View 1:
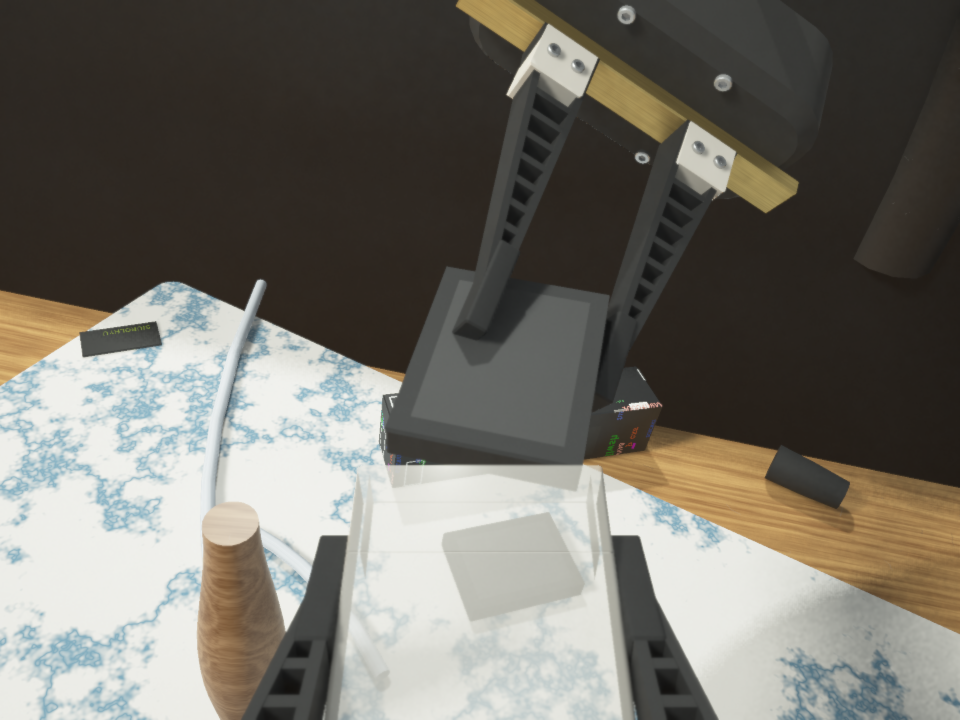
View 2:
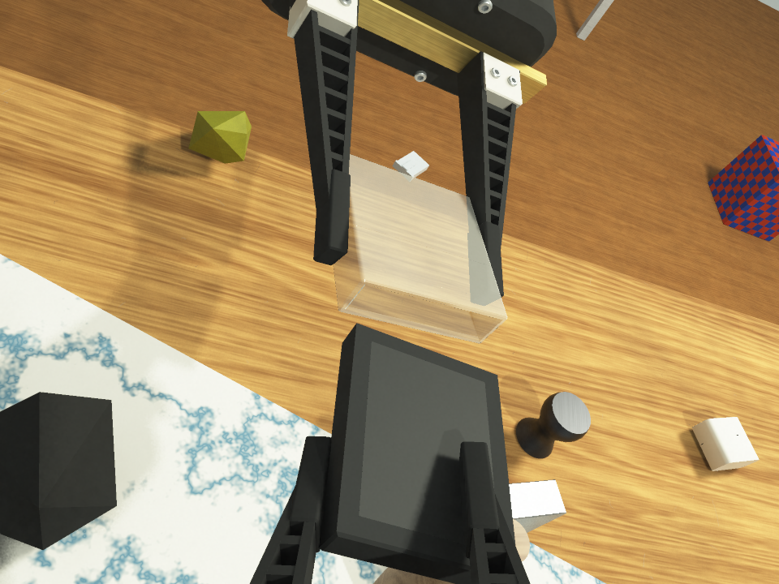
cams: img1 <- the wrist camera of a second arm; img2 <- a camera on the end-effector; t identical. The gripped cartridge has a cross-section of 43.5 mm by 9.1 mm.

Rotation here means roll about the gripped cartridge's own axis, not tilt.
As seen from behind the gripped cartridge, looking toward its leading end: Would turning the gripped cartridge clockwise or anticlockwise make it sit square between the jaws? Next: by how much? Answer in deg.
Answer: 27° anticlockwise
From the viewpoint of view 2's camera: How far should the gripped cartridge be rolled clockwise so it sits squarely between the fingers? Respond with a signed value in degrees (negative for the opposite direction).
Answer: -27
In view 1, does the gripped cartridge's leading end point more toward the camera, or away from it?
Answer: Toward
